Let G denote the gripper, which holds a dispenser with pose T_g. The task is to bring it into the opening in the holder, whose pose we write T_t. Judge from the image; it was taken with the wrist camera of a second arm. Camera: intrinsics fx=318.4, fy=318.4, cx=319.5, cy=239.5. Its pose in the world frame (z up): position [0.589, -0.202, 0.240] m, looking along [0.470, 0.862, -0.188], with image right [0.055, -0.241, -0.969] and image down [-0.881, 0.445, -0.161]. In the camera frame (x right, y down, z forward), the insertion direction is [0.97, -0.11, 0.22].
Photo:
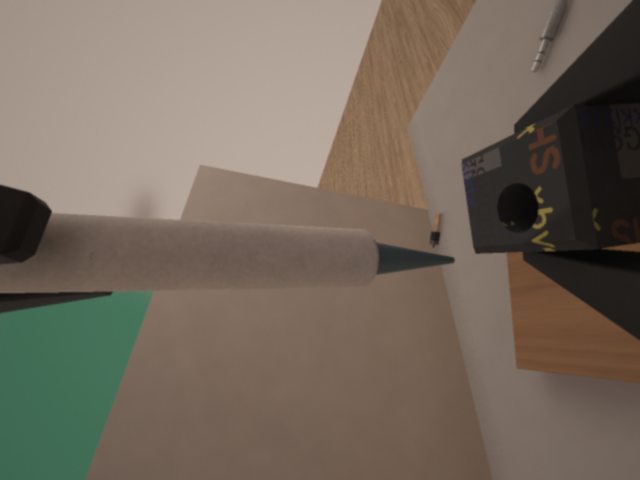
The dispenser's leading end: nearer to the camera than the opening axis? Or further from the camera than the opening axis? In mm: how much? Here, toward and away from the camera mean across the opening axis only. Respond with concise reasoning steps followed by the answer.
Tip at [452, 260], opening at [516, 208]
Gap along the axis ≈ 12.6 mm
Pushed straight in, it lands at [497, 253]
Its miss has a component of 25.7 px further from the camera
Scale that way ≈ 3.33 px/mm
Offset = 25.7 / 3.33 = 7.7 mm
Final answer: 7.7 mm further

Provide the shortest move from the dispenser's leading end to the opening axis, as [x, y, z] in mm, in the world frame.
[6.1, -10.9, 2.6]

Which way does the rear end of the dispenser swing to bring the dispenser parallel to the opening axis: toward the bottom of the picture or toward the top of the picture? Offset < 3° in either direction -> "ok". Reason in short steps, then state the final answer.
Tip at [452, 260]
50 mm back along its center line: [237, 256]
If it were straight, that would be at [237, 289]
The difference has a component of 34.5 px toward the top of the picture
At about 5.12 px/mm, that's 34.5 / 5.12 = 6.7 mm
Its rear end leans asin(6.7 / 50) = 8° that way, so its tip points toward the bottom of the picture
Final answer: Down

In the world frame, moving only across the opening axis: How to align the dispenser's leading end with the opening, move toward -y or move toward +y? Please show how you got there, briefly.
Move toward the bottom of the picture ≈ -10.2 mm, along [-0.89, 0.37, -0.27]
Move further from the camera ≈ -7.7 mm, along [0.38, 0.92, 0.01]
y: -10.2 × 0.37 + -7.7 × 0.92 = -10.9 mm
Final answer: -y

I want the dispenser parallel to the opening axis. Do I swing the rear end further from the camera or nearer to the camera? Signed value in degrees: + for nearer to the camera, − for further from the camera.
-7

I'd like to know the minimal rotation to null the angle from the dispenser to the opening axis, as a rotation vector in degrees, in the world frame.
[-9, -4, -2]
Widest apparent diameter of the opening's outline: 50 px
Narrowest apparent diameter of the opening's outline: 41 px
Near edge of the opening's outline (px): [538, 203]
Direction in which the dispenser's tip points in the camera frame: [0.94, 0.04, 0.33]
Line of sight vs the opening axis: 45°
